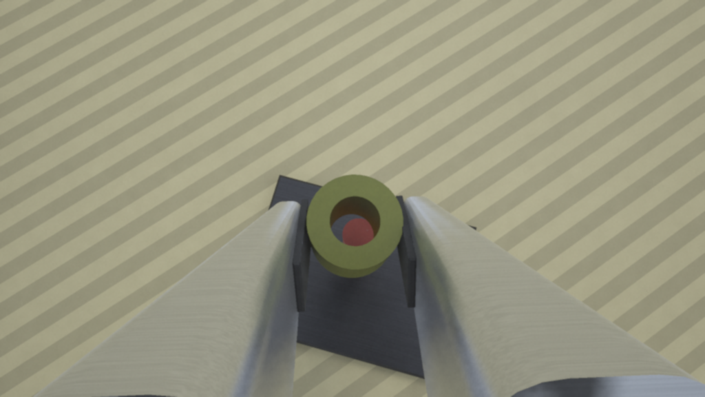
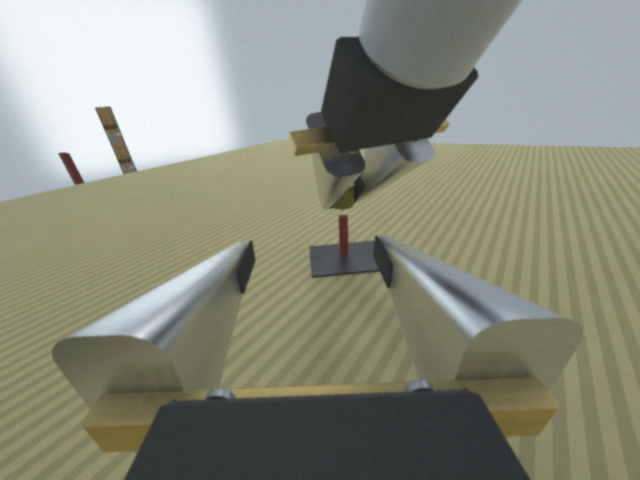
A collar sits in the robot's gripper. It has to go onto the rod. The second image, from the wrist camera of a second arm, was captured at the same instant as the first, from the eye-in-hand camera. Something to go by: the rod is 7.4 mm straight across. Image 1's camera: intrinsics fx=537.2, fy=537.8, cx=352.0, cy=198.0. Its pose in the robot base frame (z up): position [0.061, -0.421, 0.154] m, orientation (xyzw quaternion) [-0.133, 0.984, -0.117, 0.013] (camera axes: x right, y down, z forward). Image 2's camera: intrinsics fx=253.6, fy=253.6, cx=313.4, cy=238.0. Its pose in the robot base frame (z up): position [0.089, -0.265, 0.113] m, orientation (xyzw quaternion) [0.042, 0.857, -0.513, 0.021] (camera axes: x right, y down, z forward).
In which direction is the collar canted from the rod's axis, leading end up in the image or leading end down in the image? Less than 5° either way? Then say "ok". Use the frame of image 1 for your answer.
ok

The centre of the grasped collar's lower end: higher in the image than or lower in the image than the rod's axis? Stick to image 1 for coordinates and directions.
Lower

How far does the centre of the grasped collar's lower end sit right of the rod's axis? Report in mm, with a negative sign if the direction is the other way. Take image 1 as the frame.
-1.6

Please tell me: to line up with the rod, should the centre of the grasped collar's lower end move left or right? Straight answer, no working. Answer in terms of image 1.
Right

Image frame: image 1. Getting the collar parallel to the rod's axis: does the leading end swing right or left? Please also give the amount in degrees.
2° right

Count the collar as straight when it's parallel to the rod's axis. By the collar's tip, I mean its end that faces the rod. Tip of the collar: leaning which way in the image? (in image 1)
Left
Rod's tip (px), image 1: [358, 234]
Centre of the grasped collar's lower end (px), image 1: [351, 235]
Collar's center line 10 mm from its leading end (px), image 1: [353, 226]
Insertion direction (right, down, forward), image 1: [-0.01, 0.23, 0.97]
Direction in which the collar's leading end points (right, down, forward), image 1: [-0.04, 0.24, 0.97]
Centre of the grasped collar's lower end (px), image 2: [341, 205]
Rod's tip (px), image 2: [343, 216]
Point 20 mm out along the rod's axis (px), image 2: [342, 190]
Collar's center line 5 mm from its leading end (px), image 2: [341, 199]
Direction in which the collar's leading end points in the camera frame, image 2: [0.05, 0.89, 0.46]
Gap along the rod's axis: 9.5 mm
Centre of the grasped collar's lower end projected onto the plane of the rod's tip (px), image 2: [342, 217]
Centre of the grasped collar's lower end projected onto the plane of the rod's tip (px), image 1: [351, 243]
